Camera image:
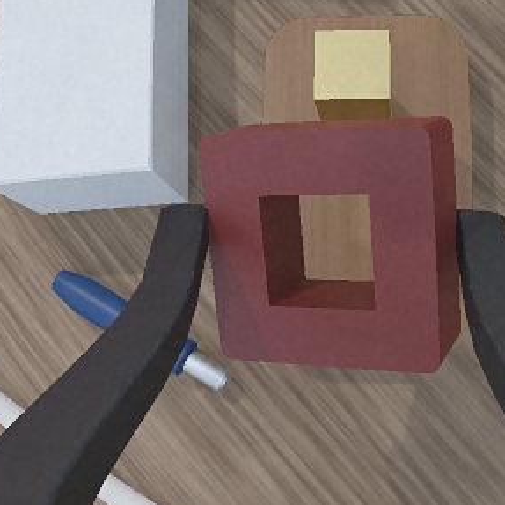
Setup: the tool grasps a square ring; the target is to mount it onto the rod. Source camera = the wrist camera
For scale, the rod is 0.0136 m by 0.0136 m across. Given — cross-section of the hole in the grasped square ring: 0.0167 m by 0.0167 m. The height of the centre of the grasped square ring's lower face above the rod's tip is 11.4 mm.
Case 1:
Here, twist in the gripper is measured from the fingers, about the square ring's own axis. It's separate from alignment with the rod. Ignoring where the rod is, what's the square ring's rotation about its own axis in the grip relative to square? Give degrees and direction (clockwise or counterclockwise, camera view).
6° counterclockwise
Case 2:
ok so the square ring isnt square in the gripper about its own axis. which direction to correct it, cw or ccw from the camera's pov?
cw
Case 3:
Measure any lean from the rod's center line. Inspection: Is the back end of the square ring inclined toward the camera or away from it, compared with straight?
The back end is inclined 21° toward the camera.
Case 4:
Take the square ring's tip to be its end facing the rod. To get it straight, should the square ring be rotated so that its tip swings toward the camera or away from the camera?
Toward the camera
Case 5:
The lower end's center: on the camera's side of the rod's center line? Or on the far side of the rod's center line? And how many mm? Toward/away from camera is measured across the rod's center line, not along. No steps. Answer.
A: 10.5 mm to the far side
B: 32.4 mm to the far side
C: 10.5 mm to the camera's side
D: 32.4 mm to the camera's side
D
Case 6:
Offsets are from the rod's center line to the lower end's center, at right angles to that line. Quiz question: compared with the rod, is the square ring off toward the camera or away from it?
Toward it
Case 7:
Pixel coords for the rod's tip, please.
[352, 63]
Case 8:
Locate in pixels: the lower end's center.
[350, 229]
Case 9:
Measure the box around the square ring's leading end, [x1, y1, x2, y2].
[241, 115, 461, 338]
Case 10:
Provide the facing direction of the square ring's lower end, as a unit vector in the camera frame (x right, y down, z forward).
[0.38, -0.26, 0.89]
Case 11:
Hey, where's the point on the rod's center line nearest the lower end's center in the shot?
[347, 38]
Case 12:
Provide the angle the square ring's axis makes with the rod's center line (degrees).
29
